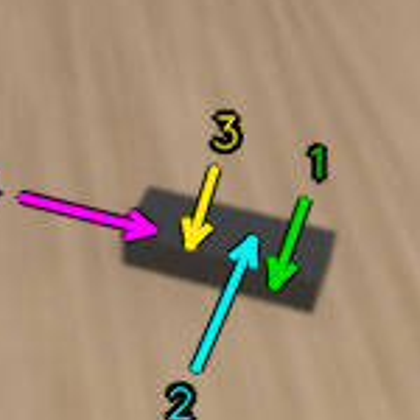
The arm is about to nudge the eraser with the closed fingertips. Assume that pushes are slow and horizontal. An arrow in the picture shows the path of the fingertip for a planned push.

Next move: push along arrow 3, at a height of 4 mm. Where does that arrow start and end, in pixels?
From [214, 169] to [190, 245]

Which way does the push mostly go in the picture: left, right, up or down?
down

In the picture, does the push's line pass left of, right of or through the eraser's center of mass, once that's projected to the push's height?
Left of it

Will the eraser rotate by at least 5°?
Yes.
